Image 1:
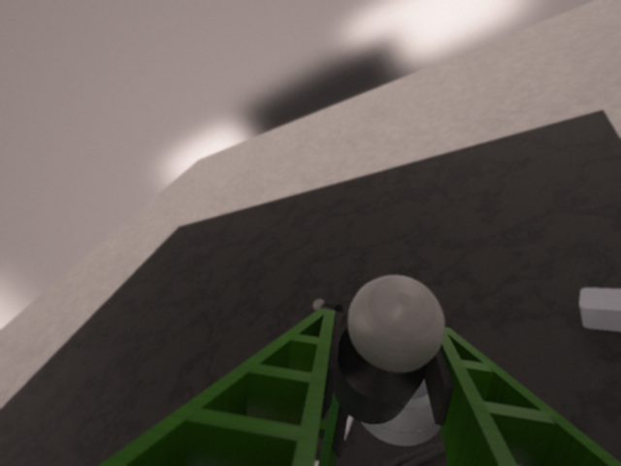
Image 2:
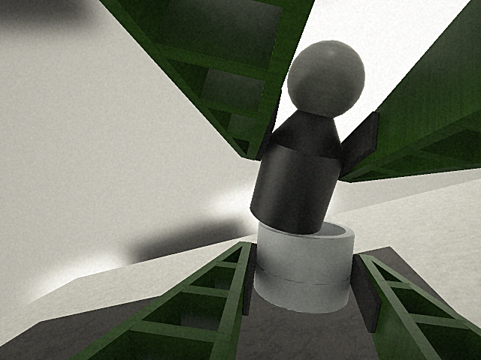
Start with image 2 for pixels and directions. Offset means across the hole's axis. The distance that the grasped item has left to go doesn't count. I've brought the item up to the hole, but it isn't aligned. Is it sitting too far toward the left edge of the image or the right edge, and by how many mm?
The left edge, 7.1 mm
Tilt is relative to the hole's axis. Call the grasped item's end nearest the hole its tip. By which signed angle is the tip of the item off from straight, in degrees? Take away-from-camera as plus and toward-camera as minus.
+11.3°
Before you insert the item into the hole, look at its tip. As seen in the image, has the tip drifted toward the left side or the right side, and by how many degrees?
The left side, 11.2 degrees
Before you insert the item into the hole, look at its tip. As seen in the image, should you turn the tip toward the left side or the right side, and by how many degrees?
The right side, 11.2 degrees
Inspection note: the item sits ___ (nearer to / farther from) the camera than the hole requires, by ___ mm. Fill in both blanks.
Nearer to, 13.9 mm
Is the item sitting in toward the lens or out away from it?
in
